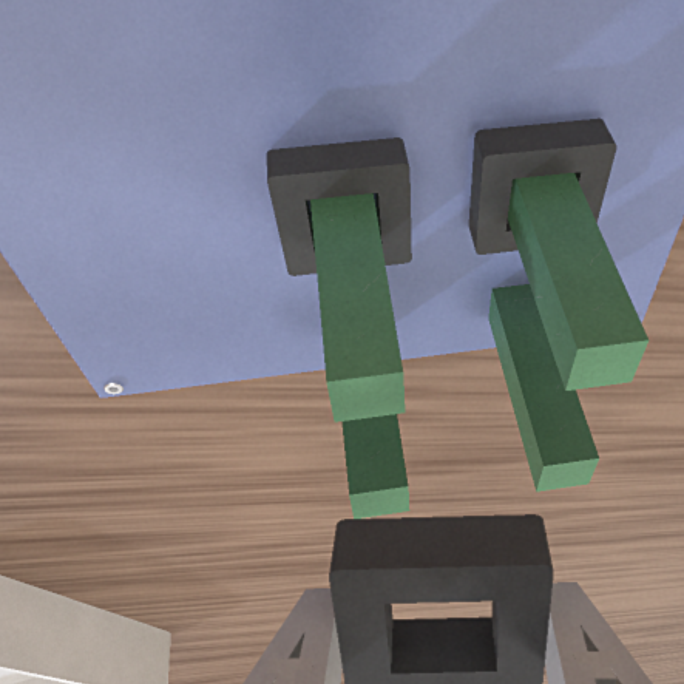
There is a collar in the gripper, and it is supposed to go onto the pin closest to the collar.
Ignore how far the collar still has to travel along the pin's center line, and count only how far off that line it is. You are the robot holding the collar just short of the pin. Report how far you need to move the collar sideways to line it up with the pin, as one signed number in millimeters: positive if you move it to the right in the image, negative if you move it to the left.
-6.4 mm
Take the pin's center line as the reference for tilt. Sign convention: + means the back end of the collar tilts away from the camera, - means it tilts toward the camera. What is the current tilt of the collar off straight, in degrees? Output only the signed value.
-21.7
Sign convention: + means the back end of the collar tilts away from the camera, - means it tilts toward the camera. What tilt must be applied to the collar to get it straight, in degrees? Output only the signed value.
+21.7
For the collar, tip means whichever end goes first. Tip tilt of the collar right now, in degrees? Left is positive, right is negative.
-7.5°
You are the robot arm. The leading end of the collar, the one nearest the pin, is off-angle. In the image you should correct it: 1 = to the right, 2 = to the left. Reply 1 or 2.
2
